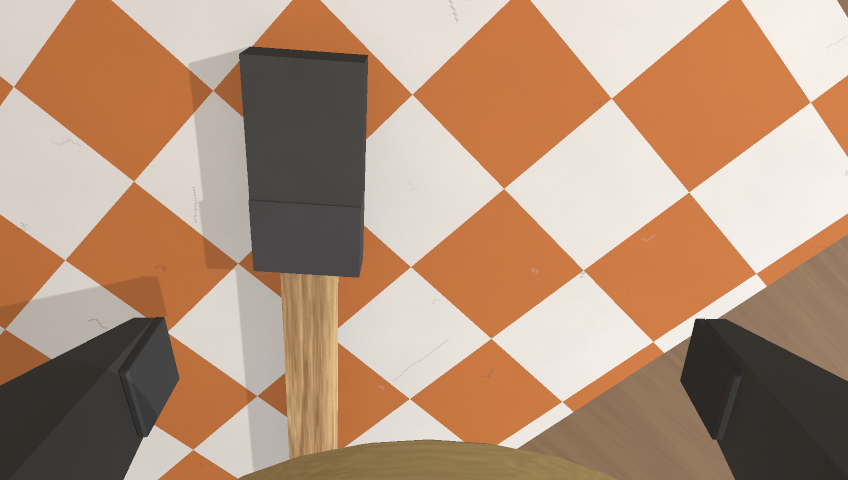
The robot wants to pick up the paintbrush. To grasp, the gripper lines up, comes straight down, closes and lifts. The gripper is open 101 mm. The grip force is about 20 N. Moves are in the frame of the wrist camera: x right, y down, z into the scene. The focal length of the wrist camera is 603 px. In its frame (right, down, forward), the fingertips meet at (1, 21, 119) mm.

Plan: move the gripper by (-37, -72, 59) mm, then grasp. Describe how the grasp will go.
It's held firmly, and lifts cleanly.

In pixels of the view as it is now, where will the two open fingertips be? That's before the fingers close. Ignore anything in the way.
(132, 69) and (473, 68)
